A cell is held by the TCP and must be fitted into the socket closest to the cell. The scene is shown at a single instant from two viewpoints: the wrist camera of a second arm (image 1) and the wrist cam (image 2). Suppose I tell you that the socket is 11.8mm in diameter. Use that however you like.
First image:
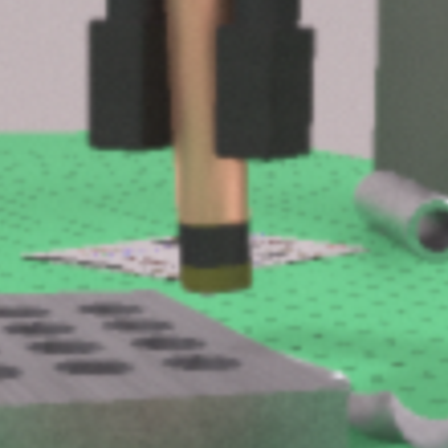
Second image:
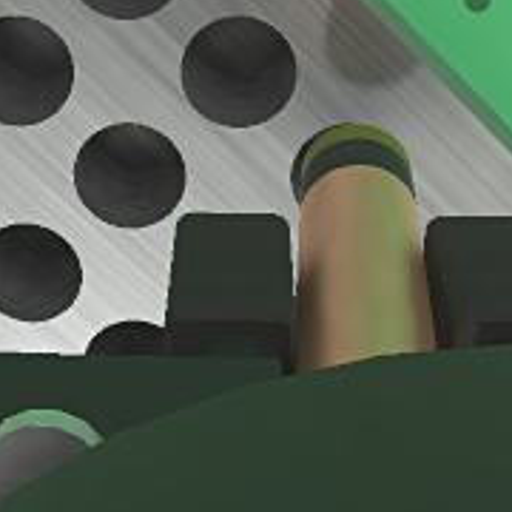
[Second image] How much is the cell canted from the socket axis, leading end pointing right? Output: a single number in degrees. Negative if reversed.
4
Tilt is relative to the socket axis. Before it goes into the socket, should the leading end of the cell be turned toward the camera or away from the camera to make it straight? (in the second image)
away
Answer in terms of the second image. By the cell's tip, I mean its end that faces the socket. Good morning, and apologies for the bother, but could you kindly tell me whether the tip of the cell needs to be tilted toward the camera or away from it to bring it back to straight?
Away
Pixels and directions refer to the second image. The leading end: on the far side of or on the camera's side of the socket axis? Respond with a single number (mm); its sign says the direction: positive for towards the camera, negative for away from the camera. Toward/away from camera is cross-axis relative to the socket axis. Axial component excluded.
4
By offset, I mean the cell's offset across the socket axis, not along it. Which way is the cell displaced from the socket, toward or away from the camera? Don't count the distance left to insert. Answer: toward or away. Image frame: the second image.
toward
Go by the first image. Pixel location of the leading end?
(216, 288)
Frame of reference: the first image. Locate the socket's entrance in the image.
(202, 362)
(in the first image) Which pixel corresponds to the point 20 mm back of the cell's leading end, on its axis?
(210, 151)
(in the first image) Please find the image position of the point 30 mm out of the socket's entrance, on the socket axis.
(206, 154)
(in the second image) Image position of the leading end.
(356, 173)
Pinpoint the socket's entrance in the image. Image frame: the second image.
(347, 177)
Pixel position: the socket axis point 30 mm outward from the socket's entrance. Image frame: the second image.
(373, 307)
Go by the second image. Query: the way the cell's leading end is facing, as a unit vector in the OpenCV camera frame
[0.02, -0.33, 0.94]
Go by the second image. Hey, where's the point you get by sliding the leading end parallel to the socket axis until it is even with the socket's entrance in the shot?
(348, 138)
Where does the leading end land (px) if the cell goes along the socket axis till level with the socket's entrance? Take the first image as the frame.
(215, 358)
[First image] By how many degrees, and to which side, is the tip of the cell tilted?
4° to the right
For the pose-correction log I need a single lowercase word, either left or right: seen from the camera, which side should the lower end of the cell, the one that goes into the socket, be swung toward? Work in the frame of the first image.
left
